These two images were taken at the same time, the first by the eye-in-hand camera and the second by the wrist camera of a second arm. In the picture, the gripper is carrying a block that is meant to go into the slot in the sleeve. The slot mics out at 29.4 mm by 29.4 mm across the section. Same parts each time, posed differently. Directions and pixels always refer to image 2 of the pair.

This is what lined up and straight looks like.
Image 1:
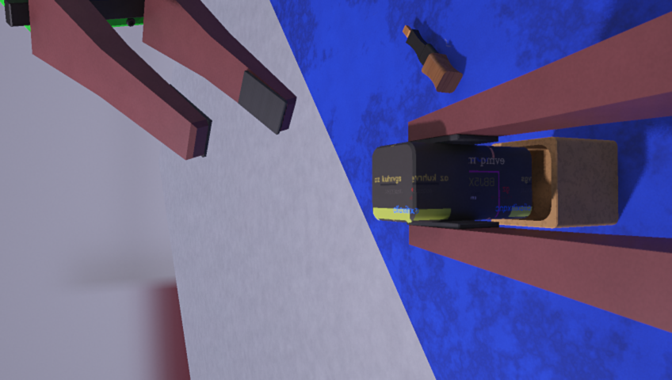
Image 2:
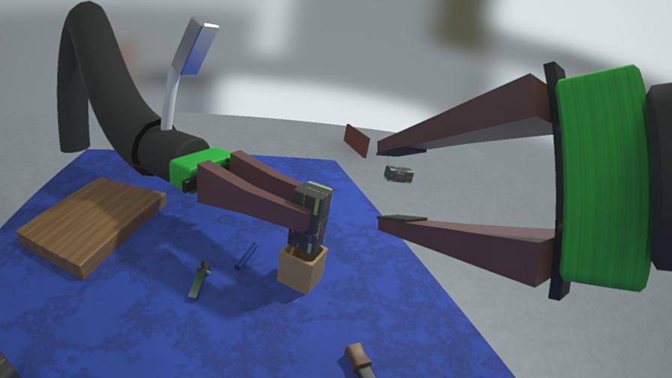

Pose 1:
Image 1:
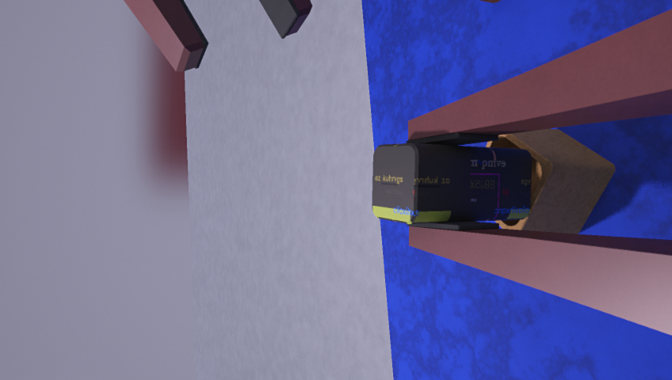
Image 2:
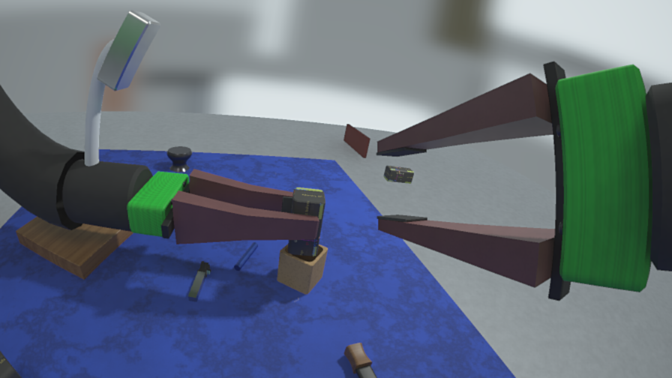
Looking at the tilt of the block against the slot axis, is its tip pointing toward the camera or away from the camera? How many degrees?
0°
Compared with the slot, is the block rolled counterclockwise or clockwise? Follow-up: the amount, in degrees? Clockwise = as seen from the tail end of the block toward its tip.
counterclockwise, 30°
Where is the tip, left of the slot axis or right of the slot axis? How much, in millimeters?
left, 2.1 mm
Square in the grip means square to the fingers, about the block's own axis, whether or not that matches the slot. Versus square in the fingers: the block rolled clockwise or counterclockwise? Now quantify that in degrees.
clockwise, 4°

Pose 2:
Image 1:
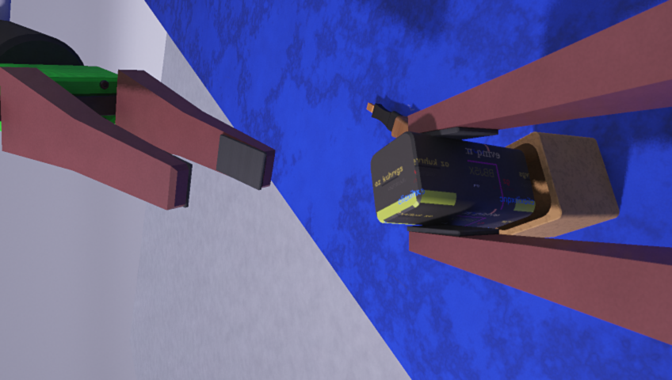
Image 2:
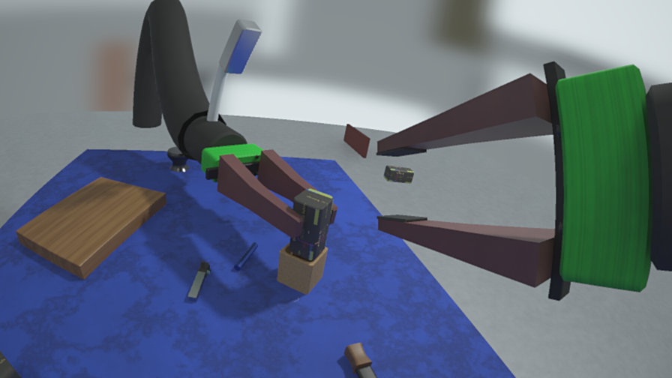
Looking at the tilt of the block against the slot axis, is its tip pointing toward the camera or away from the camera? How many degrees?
away, 4°
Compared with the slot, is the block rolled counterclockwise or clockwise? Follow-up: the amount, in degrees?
0°
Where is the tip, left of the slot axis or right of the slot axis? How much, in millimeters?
right, 2.6 mm
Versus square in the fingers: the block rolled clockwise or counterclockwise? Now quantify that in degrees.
counterclockwise, 18°

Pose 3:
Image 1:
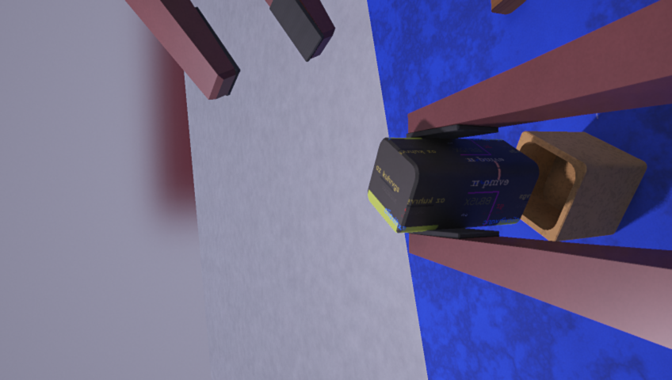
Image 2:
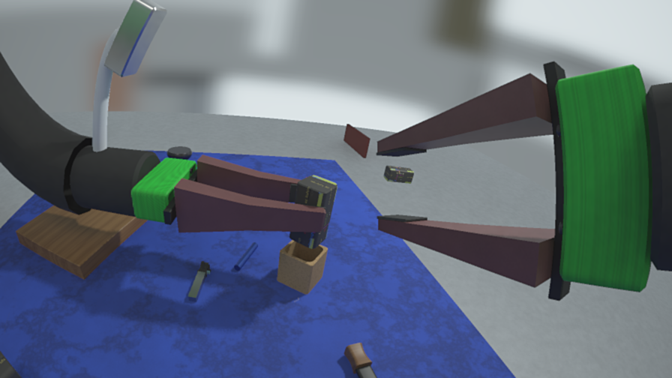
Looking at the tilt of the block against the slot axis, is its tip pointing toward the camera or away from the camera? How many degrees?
0°
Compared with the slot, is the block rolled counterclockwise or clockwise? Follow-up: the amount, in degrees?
clockwise, 2°
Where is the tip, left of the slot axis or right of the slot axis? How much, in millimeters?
right, 1.4 mm
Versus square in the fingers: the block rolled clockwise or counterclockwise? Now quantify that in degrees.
clockwise, 31°

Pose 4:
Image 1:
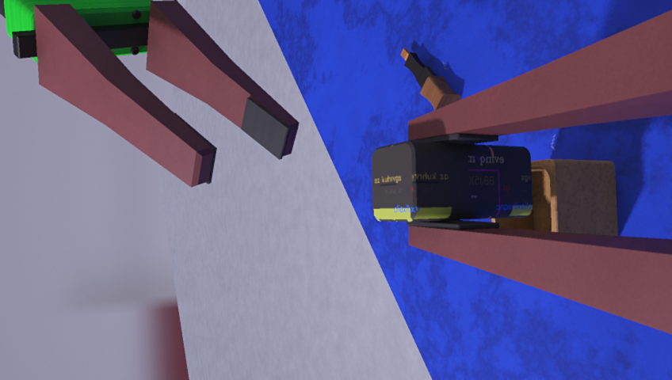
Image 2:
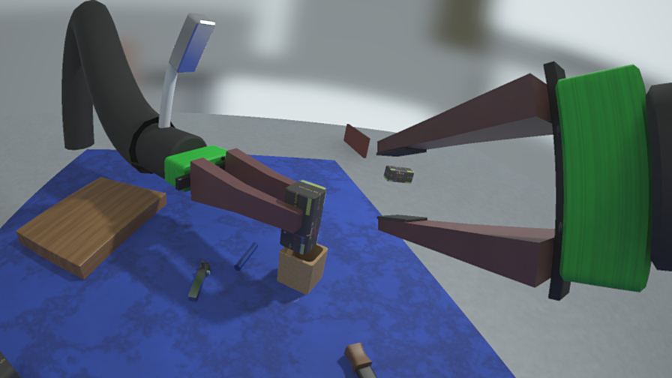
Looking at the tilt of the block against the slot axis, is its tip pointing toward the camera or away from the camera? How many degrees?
0°
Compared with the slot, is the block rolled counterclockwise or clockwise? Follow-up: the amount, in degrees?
0°
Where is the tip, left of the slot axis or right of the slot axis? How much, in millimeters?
left, 6.1 mm
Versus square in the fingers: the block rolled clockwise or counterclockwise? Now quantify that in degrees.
counterclockwise, 2°
